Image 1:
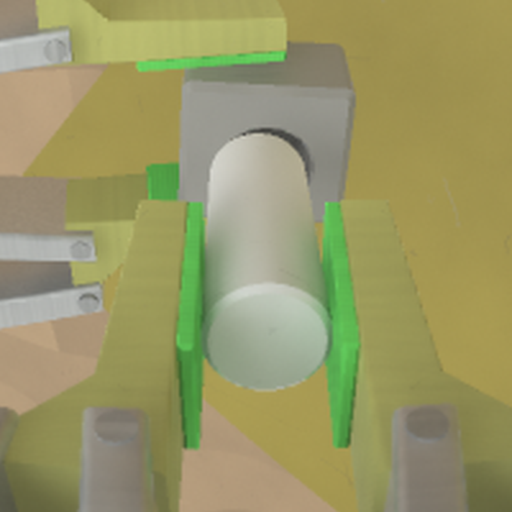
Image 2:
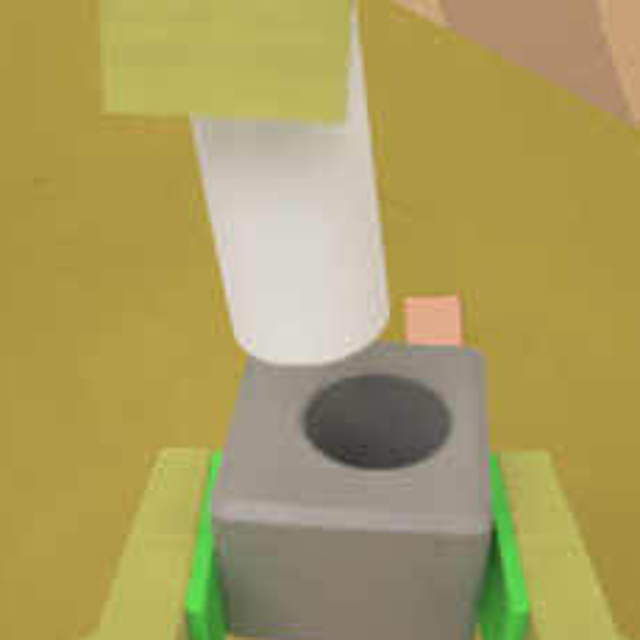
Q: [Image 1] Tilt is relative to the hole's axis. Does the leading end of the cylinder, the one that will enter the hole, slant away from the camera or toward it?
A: away

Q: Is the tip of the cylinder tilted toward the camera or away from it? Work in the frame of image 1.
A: away

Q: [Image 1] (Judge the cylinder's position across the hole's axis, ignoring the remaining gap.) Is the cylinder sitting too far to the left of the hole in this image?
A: Yes

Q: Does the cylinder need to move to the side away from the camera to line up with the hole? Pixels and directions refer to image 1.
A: Yes

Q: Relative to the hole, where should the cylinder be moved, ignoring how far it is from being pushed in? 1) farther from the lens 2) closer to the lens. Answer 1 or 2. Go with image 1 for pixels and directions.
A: 1

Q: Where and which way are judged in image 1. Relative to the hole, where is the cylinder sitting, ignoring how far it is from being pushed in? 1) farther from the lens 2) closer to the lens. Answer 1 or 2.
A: 2
